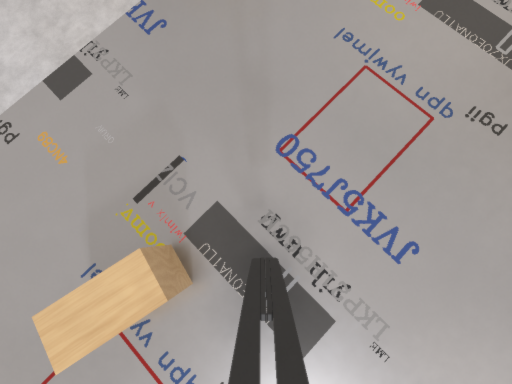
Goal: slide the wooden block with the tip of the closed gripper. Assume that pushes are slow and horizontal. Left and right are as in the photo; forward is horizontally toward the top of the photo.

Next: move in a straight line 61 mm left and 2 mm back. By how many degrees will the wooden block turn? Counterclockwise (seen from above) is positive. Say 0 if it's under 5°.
11
